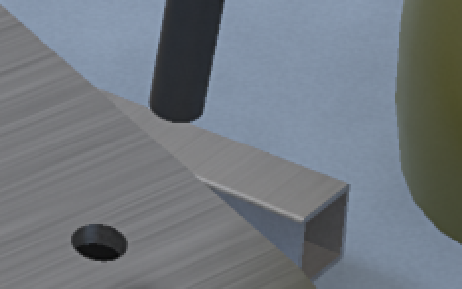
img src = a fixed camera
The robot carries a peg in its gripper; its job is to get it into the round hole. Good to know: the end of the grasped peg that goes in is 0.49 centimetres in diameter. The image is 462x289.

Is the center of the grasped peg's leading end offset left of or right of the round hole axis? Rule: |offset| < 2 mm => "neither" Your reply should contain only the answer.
Right
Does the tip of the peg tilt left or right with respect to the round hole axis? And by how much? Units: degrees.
0°
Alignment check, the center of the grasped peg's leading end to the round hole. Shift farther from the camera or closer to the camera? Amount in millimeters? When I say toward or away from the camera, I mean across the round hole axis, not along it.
Closer, 5.6 mm
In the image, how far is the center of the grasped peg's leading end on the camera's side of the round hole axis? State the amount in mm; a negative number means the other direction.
-5.6
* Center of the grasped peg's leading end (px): (176, 105)
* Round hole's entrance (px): (99, 242)
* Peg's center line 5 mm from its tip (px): (185, 57)
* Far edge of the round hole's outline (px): (102, 224)
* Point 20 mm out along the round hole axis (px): (129, 54)
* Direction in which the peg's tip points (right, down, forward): [-0.11, 0.66, 0.75]
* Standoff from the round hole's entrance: 11.7 mm
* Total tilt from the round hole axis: 0°
